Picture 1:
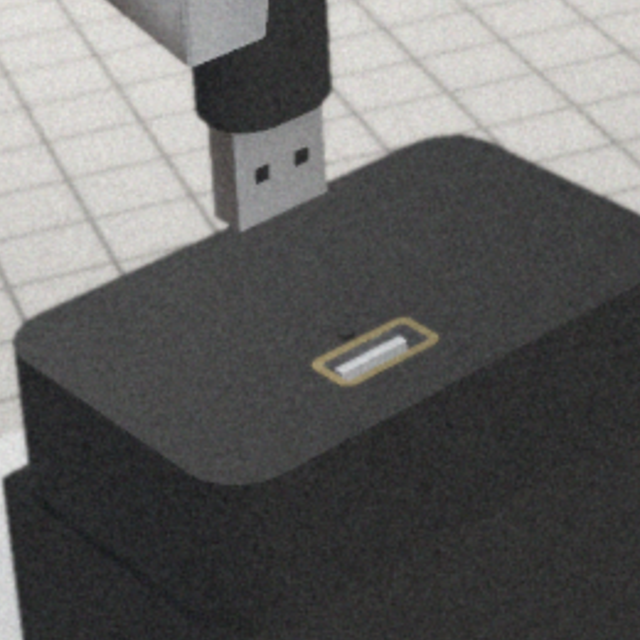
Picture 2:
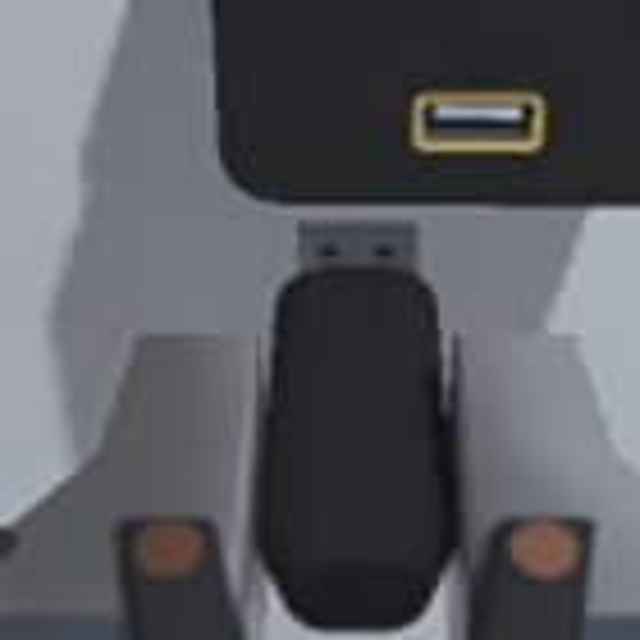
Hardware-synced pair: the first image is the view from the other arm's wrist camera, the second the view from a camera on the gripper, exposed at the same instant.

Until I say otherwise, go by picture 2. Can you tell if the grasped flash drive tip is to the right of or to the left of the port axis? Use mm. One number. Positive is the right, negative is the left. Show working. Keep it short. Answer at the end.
Leading end at (356, 240), port at (478, 122)
Gap along the axis ≈ 24.6 mm
Pushed straight in, it lands at (356, 125)
Its miss has a component of 121.9 px to the left
Scale that way ≈ 8.94 px/mm
Offset = 121.9 / 8.94 = 13.6 mm
Answer: -13.6
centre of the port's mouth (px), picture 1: (375, 351)
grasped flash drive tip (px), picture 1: (271, 205)
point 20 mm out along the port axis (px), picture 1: (367, 196)
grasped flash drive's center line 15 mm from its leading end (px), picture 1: (262, 78)
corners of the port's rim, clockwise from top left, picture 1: (320, 364), (402, 322), (430, 338), (348, 381)
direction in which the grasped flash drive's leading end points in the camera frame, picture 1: [0.04, 0.89, 0.44]
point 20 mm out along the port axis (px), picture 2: (491, 213)
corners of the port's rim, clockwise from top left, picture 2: (424, 102), (534, 103), (531, 142), (422, 141)
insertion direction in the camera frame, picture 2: [0.00, -0.61, 0.79]
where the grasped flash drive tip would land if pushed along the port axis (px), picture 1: (285, 401)
